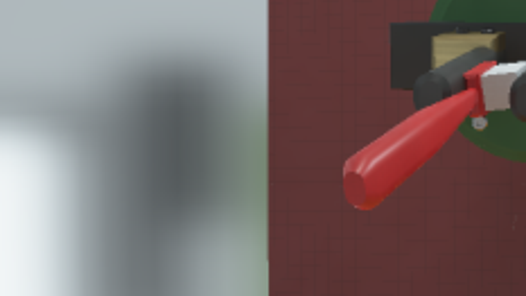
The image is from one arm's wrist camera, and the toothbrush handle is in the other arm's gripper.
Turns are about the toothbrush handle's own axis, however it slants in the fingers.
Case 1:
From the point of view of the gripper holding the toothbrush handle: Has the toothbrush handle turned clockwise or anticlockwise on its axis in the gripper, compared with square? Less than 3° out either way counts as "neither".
Clockwise
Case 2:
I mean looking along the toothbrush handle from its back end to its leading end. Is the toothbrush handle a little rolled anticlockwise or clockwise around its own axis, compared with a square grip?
Clockwise
